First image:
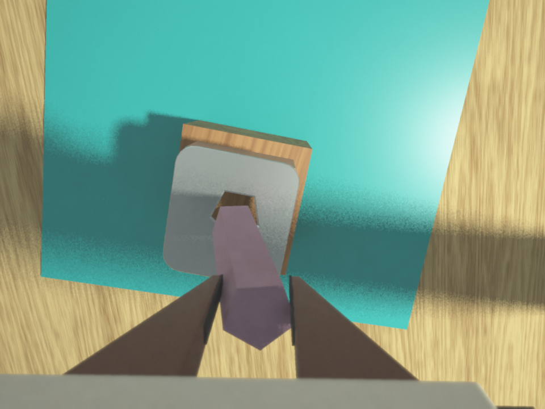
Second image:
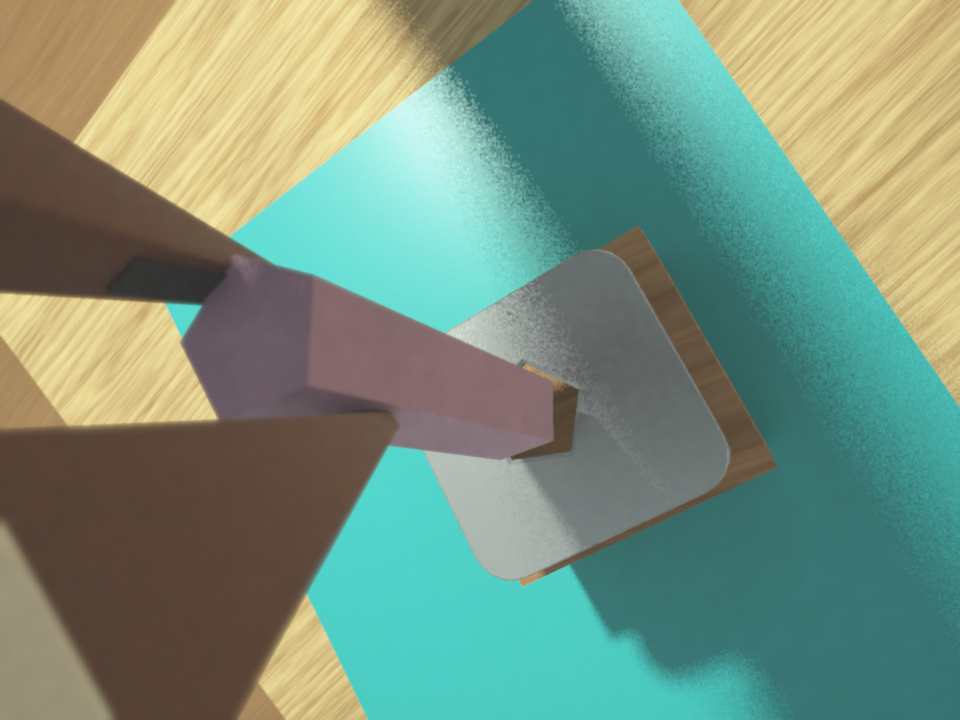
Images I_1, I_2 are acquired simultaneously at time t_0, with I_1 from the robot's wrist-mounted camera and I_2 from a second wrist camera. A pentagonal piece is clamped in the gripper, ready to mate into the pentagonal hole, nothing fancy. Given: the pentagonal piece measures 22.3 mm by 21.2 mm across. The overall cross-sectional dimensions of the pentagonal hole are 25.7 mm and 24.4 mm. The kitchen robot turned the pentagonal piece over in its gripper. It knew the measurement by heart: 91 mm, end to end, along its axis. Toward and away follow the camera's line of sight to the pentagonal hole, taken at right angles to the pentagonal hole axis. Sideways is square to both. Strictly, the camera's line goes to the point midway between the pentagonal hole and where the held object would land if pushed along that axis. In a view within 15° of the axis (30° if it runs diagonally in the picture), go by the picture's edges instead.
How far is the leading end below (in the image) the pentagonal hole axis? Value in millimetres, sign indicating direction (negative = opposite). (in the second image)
-1.4
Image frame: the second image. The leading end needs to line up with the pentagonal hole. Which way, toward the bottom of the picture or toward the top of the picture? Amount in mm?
1.4 mm down
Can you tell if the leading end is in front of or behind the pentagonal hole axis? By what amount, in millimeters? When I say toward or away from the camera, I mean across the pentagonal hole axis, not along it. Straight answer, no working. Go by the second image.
0.3 mm in front
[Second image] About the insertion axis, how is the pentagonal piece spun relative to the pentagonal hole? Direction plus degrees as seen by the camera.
CCW 10°
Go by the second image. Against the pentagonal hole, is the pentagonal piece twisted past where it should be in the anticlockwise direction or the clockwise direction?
anticlockwise
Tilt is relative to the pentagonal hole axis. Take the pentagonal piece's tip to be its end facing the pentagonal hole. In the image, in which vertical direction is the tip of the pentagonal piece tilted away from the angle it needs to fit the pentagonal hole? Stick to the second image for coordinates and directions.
Down
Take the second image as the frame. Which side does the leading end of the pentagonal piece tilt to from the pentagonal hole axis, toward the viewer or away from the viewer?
Toward
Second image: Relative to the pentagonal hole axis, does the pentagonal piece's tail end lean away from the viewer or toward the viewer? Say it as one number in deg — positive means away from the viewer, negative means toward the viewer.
4
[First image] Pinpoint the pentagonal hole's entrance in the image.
(235, 213)
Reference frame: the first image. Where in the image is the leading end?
(234, 224)
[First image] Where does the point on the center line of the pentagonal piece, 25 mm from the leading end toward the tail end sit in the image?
(239, 241)
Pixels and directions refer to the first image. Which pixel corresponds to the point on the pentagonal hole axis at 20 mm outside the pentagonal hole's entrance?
(231, 224)
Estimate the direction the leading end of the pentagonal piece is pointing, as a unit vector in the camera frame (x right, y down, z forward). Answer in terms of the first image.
[-0.17, -0.26, 0.95]
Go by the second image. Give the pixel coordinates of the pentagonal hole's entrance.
(532, 414)
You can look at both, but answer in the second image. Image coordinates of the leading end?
(514, 412)
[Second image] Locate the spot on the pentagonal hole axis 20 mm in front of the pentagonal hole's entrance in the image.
(510, 419)
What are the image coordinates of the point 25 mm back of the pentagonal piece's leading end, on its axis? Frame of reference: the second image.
(470, 399)
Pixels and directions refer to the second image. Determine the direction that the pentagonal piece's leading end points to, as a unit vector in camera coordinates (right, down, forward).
[0.41, 0.17, 0.90]
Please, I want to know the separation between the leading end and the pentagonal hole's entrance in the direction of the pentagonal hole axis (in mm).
16.7
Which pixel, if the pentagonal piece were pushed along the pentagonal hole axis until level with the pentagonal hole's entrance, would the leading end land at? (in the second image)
(532, 408)
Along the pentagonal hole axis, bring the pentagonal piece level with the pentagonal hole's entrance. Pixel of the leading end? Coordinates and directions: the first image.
(237, 215)
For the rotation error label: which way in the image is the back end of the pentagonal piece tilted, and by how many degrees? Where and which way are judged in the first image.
Right, 10°
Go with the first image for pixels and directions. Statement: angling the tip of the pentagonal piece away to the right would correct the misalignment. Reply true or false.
true
